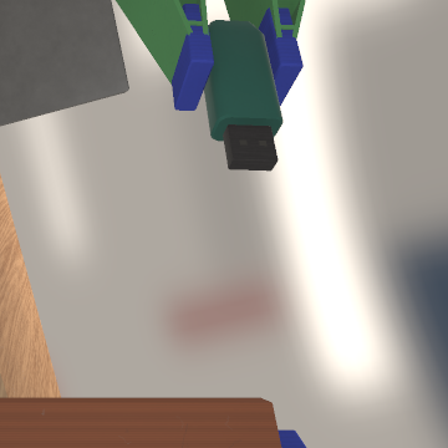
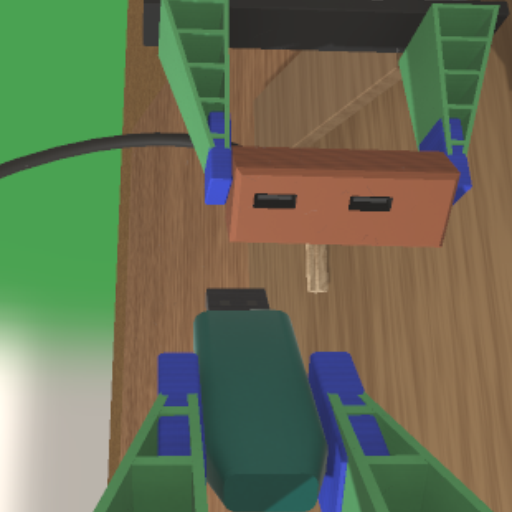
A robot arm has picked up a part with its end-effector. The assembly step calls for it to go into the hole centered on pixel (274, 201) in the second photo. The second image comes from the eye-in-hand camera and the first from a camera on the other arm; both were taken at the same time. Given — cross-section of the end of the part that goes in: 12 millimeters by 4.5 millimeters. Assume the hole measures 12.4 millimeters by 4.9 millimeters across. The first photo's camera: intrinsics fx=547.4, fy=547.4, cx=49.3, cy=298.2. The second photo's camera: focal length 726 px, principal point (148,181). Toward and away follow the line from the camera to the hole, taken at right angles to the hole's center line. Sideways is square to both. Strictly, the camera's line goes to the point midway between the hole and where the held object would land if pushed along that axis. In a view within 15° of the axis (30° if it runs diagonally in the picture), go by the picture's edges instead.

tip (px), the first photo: (253,165)
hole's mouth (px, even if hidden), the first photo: (203,409)
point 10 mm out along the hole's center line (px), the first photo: (197,369)
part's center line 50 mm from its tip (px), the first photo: (228,33)
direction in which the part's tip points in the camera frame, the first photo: [-0.01, 0.91, -0.42]
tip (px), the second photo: (235,296)
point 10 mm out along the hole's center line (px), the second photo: (280,218)
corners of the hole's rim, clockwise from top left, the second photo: (254,193), (297,194), (295,209), (252,208)
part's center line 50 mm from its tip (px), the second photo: (269,488)
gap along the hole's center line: 63.0 mm
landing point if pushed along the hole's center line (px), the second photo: (212,162)
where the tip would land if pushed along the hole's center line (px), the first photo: (307,392)
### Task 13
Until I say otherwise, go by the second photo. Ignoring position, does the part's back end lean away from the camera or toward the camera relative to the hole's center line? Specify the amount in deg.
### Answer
toward, 4°
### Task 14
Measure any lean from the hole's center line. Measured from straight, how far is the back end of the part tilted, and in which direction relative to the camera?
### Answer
4°, toward the camera
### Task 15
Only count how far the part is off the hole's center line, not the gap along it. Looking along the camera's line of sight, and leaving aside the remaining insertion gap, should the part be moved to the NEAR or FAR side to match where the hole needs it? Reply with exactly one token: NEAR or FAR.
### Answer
FAR
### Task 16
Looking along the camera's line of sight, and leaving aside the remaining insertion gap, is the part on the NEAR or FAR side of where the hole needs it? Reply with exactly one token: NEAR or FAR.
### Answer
NEAR
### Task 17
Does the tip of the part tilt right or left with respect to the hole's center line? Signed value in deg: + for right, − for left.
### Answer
-1
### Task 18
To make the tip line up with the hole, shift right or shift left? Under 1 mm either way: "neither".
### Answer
right
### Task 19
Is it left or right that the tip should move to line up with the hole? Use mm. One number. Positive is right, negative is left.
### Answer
14.5
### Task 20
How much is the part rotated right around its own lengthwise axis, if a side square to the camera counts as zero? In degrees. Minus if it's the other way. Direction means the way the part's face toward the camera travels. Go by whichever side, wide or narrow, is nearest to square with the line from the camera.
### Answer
11
